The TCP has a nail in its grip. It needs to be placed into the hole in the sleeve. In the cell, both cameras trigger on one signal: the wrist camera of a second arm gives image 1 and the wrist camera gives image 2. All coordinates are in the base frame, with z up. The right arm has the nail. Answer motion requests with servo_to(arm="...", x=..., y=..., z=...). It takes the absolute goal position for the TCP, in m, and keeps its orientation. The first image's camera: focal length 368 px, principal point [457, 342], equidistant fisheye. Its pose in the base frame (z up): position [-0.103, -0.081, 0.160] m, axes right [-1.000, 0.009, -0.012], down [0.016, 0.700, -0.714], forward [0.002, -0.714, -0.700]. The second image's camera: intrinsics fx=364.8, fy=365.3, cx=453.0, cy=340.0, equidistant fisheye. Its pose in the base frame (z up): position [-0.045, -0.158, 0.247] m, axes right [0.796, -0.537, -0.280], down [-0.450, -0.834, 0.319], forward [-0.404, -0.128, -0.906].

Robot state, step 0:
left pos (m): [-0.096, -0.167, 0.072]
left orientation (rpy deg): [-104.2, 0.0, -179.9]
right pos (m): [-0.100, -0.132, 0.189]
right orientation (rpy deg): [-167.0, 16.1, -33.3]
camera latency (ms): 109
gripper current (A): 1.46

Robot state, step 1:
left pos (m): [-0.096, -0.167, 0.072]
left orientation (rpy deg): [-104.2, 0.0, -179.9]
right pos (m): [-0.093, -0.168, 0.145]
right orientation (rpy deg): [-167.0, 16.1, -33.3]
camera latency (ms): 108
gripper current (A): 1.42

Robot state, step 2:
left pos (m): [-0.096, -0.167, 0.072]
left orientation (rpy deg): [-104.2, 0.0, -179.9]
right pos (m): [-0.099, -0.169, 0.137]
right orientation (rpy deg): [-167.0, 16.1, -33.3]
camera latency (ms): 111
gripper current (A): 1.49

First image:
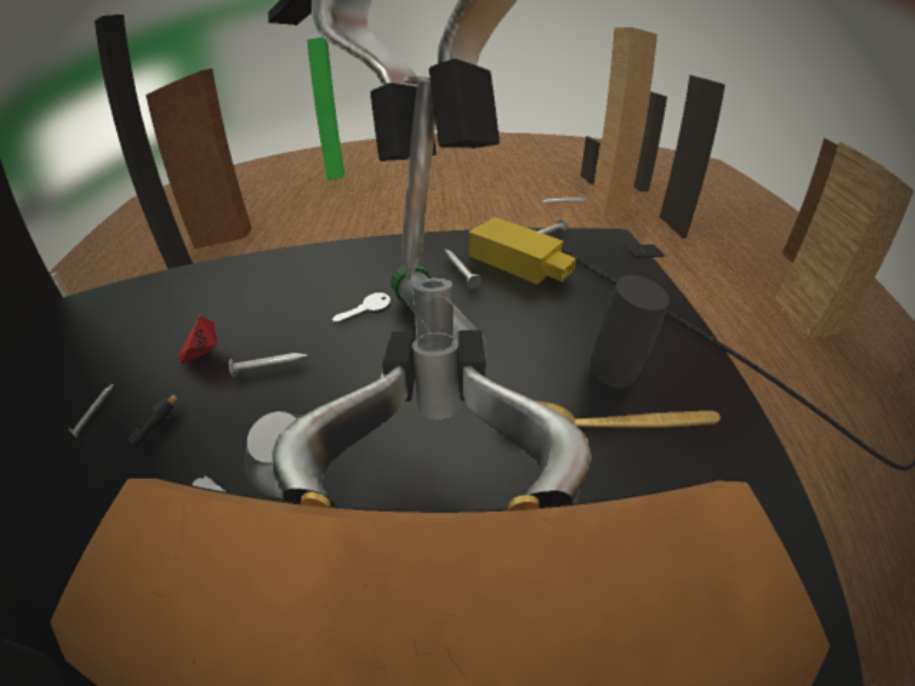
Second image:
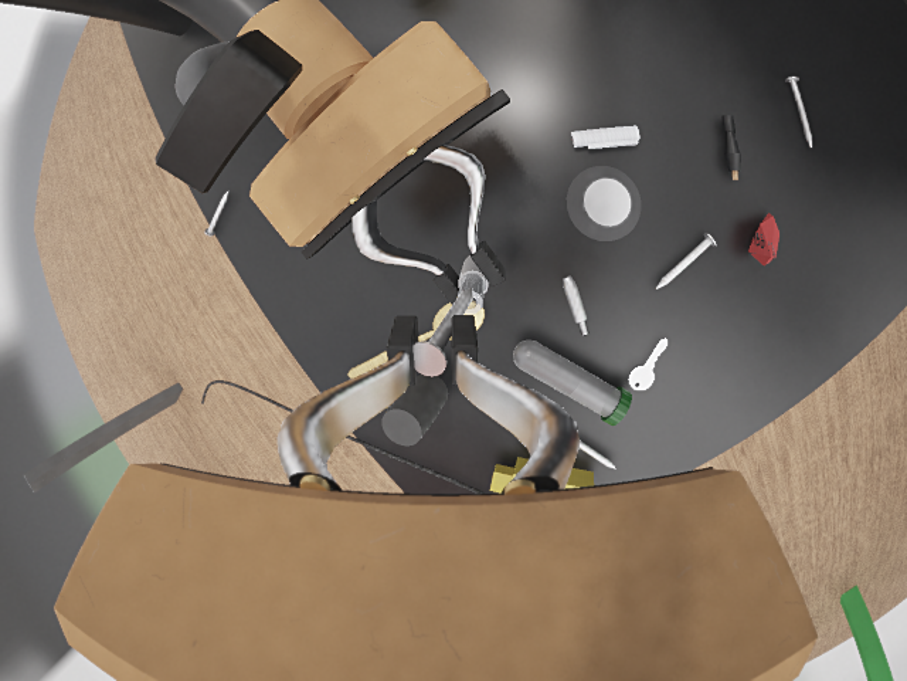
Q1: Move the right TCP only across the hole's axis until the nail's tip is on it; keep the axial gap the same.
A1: servo_to(arm="right", x=-0.105, y=-0.175, z=0.135)
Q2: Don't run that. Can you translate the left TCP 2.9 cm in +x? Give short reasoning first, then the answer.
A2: Now at [-0.096, -0.167, 0.072]
Move by [0.029, 0.000, 0.000]
x: -0.096 + 0.029 = -0.067
y: -0.167 + 0.000 = -0.167
z: 0.072 + 0.000 = 0.072
=> servo_to(arm="left", x=-0.067, y=-0.167, z=0.072)
